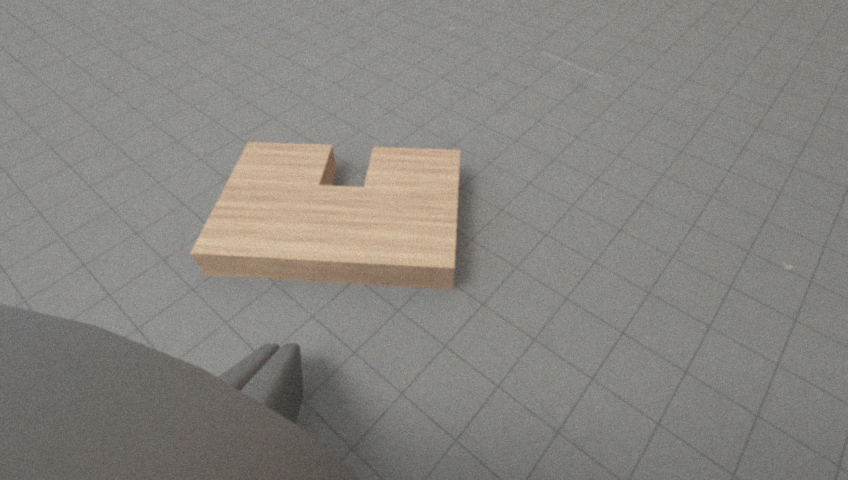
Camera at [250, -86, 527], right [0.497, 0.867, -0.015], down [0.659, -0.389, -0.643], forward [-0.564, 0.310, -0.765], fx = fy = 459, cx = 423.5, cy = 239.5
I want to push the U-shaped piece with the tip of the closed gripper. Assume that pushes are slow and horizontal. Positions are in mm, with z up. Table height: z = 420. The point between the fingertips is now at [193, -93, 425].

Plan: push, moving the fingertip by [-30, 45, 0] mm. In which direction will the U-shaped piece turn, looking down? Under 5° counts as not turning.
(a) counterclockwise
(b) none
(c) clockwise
a
